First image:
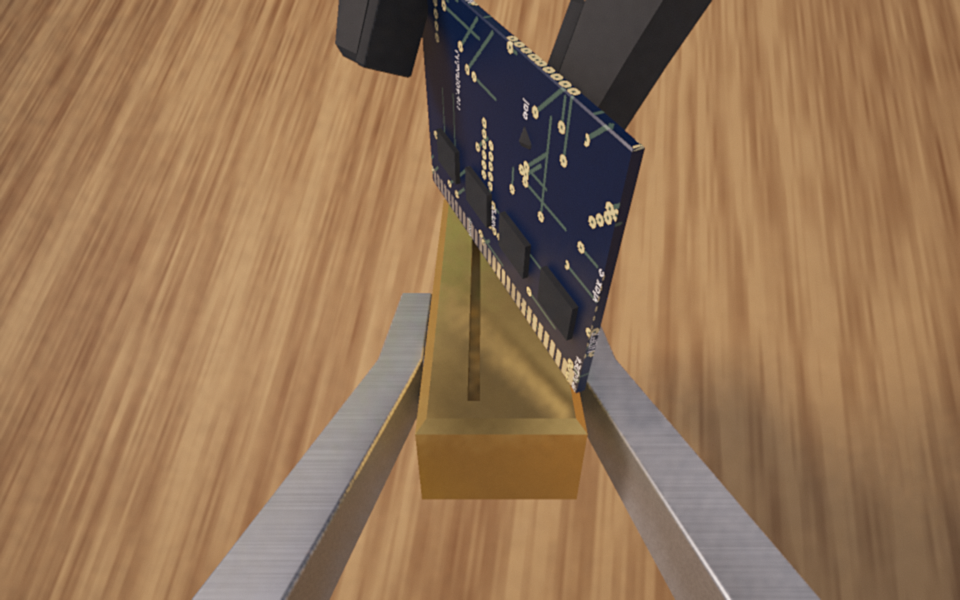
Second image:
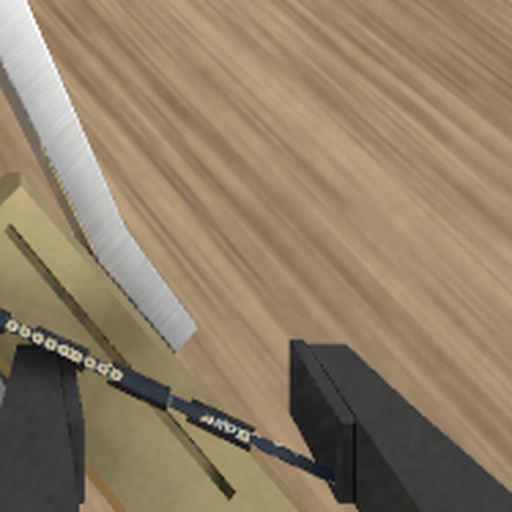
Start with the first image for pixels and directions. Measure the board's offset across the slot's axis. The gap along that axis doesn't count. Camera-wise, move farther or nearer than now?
Farther
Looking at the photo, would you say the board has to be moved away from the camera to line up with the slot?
Yes
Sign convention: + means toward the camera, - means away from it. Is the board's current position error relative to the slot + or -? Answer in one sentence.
The error is +.
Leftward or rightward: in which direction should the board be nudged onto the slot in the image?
Leftward
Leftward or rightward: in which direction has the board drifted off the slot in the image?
Rightward
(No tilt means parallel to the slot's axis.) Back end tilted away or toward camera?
toward
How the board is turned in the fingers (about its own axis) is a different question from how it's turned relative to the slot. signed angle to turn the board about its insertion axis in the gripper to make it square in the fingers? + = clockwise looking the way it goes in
-23°
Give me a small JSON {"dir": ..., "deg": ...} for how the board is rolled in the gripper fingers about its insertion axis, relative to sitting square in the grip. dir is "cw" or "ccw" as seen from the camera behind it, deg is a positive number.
{"dir": "cw", "deg": 23}
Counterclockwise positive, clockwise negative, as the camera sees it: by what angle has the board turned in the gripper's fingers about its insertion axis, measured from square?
-23°
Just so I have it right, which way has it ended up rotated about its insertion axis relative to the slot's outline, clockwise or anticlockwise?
Anticlockwise
